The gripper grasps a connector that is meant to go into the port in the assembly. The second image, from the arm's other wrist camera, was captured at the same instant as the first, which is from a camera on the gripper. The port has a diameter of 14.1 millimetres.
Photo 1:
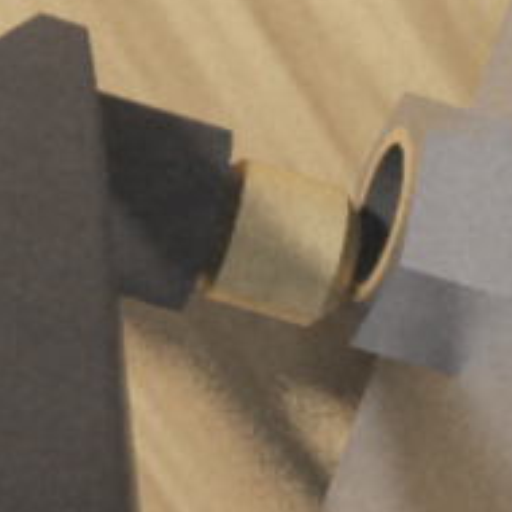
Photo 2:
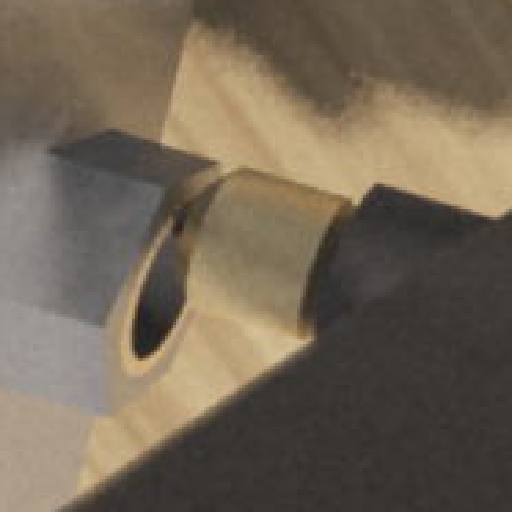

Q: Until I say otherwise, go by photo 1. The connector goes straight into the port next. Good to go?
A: Not yet. Shift the connector 5 mm toward the top of the picture and 2 mm toward the viewer. Then push it straight in.
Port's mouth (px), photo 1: (377, 213)
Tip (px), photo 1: (343, 261)
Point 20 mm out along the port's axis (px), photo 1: (176, 152)
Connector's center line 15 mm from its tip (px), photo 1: (194, 217)
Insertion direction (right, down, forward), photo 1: [0.95, 0.30, 0.06]
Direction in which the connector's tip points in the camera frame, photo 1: [0.95, 0.29, 0.06]
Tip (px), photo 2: (199, 230)
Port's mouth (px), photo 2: (168, 286)
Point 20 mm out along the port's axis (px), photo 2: (379, 349)
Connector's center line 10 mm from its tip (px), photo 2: (306, 262)
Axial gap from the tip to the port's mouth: 1 mm
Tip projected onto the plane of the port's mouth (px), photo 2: (184, 226)
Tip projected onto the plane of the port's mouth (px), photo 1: (357, 265)

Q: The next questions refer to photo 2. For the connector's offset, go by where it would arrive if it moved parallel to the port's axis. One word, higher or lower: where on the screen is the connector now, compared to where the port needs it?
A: higher
